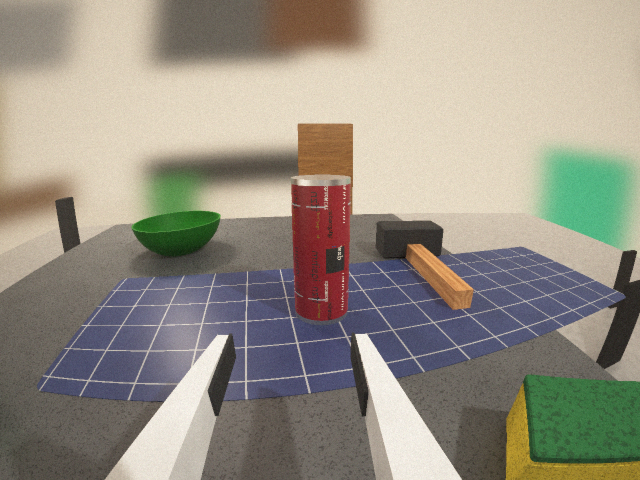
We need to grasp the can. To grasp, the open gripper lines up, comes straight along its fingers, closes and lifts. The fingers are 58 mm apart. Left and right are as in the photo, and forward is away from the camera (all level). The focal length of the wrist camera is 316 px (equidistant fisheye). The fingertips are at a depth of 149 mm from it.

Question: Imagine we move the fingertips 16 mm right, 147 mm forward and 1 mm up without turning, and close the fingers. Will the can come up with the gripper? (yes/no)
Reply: yes

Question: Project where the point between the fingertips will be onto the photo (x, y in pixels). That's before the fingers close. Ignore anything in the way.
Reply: (322, 249)

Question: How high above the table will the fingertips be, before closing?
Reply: 68 mm
